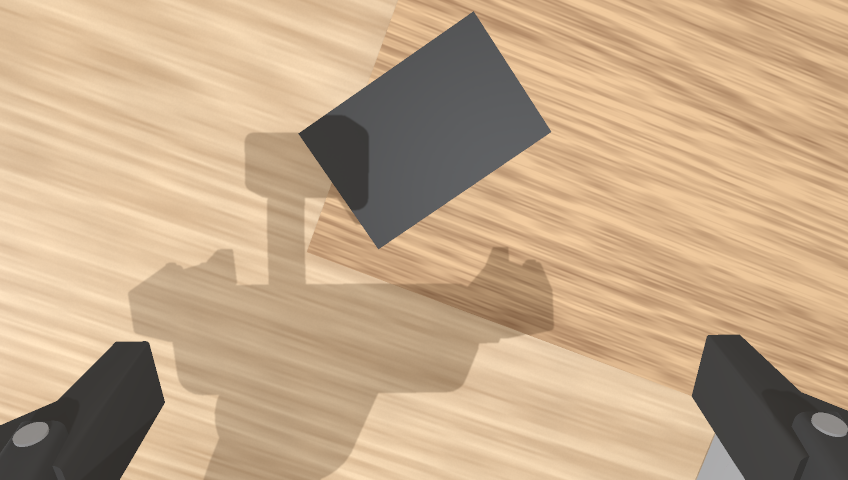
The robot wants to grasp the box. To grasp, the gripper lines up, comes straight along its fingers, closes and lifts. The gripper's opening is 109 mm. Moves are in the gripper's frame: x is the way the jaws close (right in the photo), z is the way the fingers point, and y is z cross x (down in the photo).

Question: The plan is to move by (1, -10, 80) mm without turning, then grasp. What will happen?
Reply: It slips out as the fingers close.
